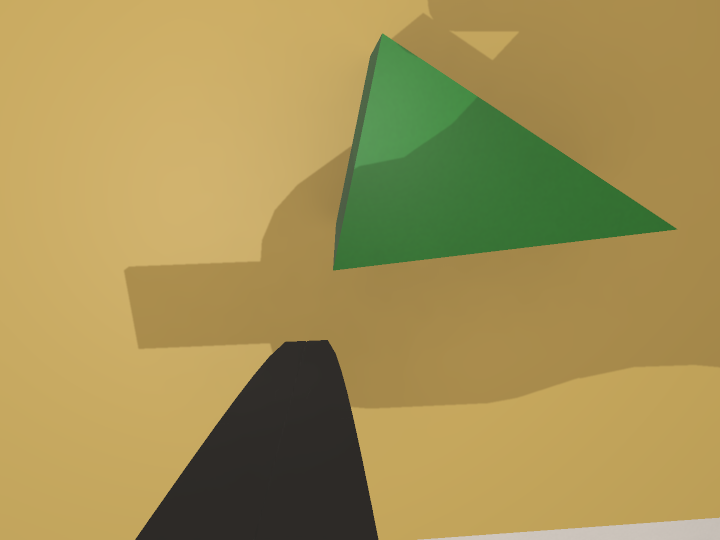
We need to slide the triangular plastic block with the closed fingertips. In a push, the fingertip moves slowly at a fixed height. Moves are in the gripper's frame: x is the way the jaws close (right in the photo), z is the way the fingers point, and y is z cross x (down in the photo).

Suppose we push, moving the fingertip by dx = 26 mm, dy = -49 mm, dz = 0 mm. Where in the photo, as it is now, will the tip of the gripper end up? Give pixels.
[427, 145]

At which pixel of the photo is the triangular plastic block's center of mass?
[446, 170]

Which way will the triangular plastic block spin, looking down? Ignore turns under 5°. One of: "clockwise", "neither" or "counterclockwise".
clockwise
